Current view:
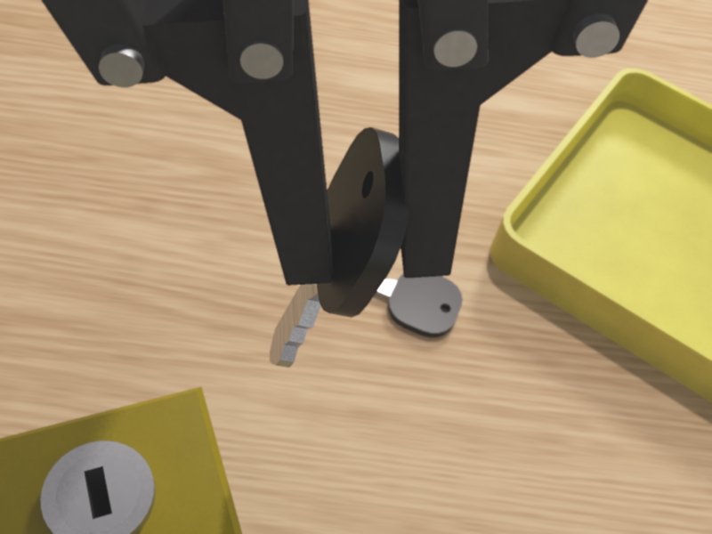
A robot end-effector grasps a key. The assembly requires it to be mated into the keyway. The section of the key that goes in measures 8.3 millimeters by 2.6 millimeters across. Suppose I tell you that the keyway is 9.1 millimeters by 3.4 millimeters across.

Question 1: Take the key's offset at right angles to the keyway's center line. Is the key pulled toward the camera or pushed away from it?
pushed
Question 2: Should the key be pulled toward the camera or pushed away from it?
pulled
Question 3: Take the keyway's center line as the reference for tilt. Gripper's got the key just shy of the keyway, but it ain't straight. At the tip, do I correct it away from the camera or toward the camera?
Away
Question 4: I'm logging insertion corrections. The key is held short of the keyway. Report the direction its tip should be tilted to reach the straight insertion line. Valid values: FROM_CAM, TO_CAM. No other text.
FROM_CAM
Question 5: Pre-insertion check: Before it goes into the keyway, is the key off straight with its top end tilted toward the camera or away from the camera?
Its top end is tilted 3° away from the camera.
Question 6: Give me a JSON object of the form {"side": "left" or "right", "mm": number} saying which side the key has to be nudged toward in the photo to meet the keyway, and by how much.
{"side": "left", "mm": 33}
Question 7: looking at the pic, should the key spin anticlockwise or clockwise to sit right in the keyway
anticlockwise
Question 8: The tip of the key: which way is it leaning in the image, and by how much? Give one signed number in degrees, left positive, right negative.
17°
